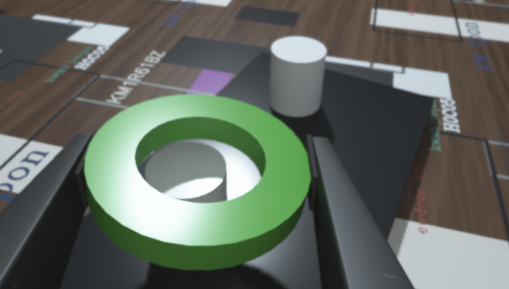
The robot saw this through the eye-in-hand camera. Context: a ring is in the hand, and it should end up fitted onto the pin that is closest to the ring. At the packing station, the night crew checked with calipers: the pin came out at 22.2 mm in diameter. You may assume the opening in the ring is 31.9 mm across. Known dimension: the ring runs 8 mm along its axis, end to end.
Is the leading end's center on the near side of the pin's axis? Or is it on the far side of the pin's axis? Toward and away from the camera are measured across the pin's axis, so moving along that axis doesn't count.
near side

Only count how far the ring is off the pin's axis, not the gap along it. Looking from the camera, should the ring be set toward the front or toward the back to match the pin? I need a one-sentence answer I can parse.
It should be set toward the back.

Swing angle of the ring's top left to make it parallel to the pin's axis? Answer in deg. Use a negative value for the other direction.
6

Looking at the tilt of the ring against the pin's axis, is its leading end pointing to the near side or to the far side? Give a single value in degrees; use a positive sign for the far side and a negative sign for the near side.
0

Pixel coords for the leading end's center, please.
x=199, y=178

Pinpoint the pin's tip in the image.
x=186, y=168

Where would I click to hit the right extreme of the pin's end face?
x=226, y=164

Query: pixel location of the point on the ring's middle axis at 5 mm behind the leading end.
x=200, y=163

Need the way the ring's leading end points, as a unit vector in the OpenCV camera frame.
[-0.12, 0.84, 0.52]

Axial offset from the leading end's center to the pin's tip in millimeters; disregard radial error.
4.5 mm

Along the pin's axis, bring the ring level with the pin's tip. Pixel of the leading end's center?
x=200, y=191

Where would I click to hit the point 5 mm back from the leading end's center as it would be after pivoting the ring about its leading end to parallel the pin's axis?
x=198, y=163
